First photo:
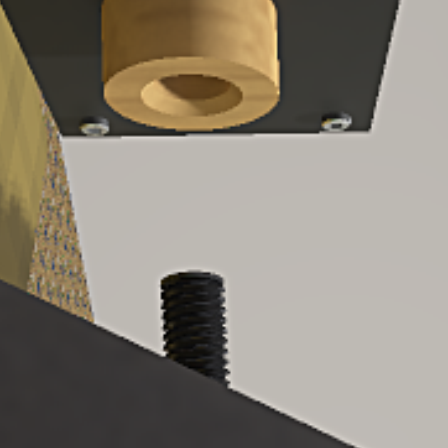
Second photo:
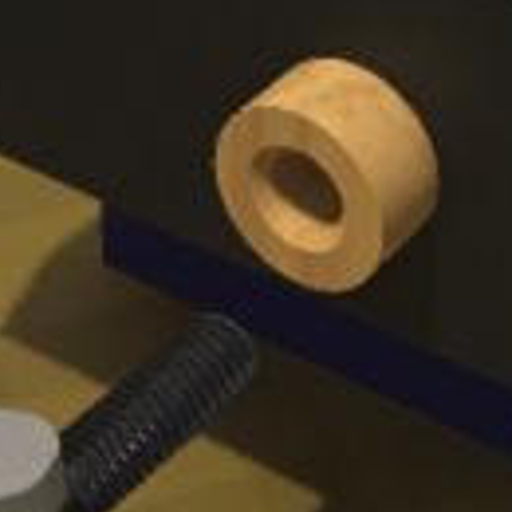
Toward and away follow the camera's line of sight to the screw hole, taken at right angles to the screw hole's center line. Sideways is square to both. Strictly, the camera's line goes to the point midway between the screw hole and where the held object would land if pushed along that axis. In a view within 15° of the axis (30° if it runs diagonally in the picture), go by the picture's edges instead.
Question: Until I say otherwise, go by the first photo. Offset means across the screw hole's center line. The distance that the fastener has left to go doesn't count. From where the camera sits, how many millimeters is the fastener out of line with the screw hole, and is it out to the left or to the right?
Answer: 0.8 mm, to the left
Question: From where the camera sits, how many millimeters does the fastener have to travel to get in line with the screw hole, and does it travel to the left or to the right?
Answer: 0.8 mm, to the right
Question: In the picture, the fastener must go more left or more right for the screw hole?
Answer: More right
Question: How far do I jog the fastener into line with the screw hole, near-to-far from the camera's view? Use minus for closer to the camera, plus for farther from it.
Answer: -6.9 mm
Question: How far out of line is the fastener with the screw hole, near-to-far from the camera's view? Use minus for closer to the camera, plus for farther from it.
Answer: +6.9 mm
